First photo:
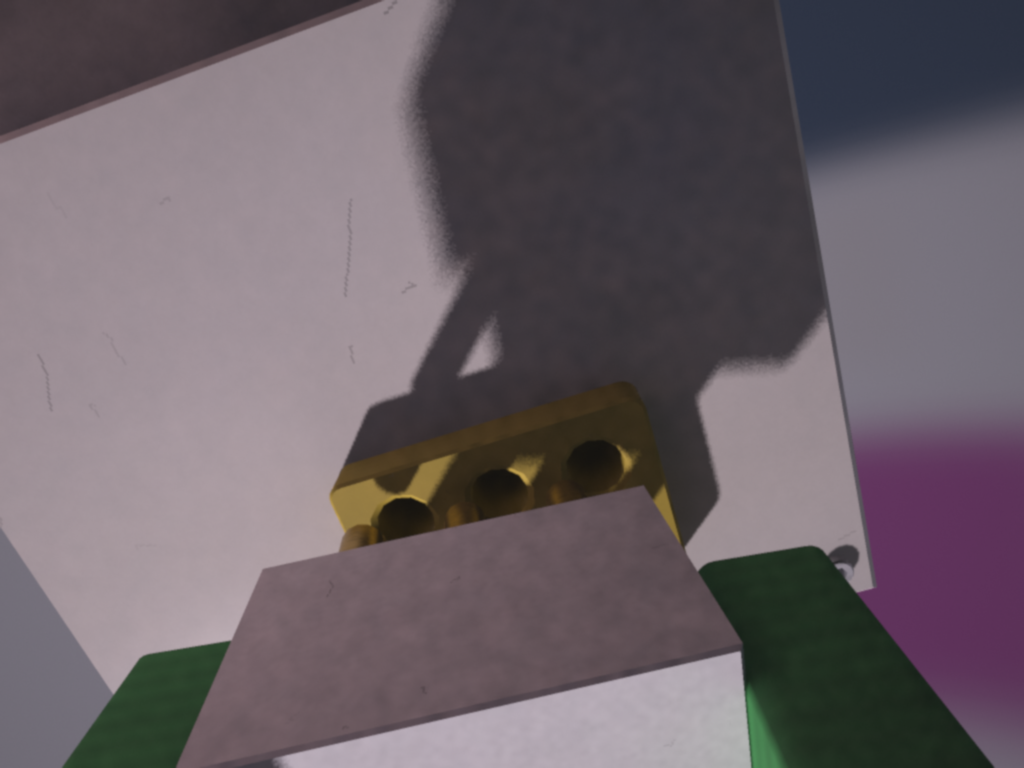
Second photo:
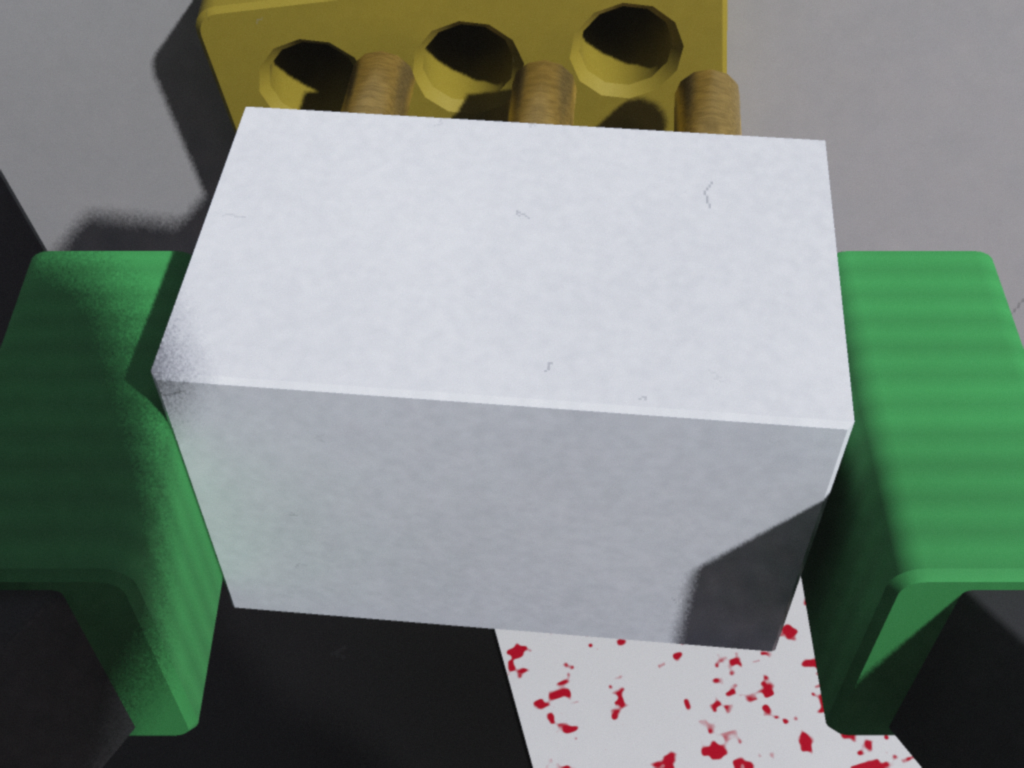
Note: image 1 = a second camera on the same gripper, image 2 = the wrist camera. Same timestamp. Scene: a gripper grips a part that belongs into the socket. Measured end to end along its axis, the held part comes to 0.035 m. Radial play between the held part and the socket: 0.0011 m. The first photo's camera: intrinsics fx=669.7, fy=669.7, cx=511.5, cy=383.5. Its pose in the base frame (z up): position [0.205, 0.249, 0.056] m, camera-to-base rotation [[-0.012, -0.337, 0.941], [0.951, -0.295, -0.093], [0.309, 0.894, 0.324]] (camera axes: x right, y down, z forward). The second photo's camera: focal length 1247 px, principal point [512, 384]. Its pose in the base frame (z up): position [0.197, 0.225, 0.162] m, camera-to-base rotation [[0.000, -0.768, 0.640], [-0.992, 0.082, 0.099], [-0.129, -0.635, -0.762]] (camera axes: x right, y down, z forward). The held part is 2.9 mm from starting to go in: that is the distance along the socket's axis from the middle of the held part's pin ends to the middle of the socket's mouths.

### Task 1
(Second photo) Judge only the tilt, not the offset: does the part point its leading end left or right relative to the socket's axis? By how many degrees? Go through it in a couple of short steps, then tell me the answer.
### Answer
Leading end at [542, 150]
30 mm back along its center line: [506, 462]
If it were straight, that would be at [550, 462]
The difference has a component of 43.8 px left
At about 16.03 px/mm, that's 43.8 / 16.03 = 2.7 mm
Its back end leans asin(2.7 / 30) = 5° that way, so its leading end points right
Answer: 5° right

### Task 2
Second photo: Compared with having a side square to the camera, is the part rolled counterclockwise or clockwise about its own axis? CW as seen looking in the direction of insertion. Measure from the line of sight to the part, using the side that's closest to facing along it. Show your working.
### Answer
Across its leading end, its midline runs from [369, 139] to [719, 160]
Square to the camera, that would run from [368, 130] to [717, 170]
So it's rolled about 4° counterclockwise
Answer: Counterclockwise

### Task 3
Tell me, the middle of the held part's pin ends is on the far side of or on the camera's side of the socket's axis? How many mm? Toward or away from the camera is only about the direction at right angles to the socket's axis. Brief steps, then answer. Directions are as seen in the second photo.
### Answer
The second photo: leading end at [542, 150], socket at [479, 131]
The first photo: leading end at [475, 563], socket at [515, 538]
Let g be the gap along the axis, d the offset away from the second photo's camera, and s the offset to the right in the second photo
s ≈ 4.9 mm
In the second photo it looks 1.3 mm out along the axis: 0.63 g + 0.78 d - 0.03 s = 1.3
In the first photo it looks 2.7 mm out along the axis: 0.54 g - 0.83 d + 0.13 s = 2.7
Solving: g = 3.0 mm, d = -0.5 mm
Answer: 0.5 mm to the camera's side

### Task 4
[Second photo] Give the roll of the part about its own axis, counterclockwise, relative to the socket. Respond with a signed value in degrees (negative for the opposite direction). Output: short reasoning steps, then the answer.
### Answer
Across its leading end, its midline runs from [369, 139] to [719, 160]
Matched to the socket, that would run from [372, 157] to [720, 142]
So it's rolled about 7° clockwise
Answer: -7
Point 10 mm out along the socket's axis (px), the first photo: [516, 590]
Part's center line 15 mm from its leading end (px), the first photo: [482, 650]
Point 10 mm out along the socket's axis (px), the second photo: [477, 217]
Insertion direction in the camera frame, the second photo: [0.00, -0.77, 0.64]
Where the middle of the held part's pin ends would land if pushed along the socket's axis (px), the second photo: [542, 126]
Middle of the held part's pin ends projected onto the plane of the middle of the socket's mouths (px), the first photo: [476, 549]
